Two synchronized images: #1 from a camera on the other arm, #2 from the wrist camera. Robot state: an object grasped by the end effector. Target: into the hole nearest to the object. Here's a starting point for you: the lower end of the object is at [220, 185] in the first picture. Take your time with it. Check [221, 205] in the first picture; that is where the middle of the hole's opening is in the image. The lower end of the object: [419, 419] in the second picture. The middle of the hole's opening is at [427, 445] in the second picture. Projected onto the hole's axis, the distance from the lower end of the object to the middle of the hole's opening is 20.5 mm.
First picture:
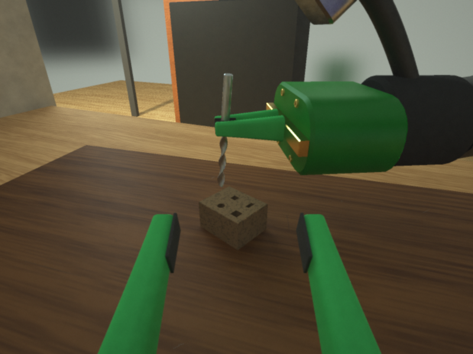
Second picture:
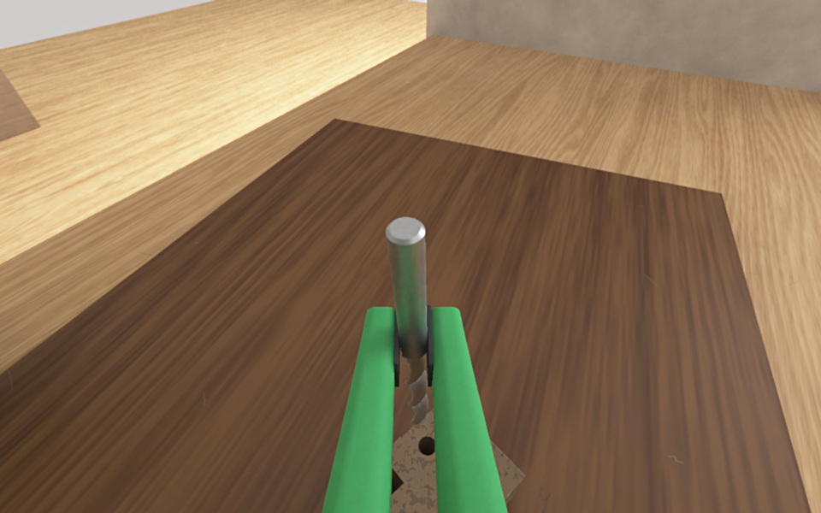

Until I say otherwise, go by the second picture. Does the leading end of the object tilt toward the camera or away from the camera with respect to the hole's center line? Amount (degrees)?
Away, 5.1°
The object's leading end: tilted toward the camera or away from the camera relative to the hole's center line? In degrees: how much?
Away, 5.1°
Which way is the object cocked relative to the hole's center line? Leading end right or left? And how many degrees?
Right, 2.0°
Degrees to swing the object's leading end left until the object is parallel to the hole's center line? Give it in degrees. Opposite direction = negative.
+2.0
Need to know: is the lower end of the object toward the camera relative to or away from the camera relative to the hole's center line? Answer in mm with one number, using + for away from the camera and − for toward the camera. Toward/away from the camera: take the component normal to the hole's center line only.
-0.3
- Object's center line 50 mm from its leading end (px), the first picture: [225, 121]
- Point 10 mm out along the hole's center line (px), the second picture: [428, 433]
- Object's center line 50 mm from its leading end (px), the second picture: [413, 335]
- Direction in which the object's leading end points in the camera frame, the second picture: [0.04, 0.66, 0.75]
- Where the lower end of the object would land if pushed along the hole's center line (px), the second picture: [418, 445]
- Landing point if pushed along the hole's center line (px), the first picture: [221, 207]
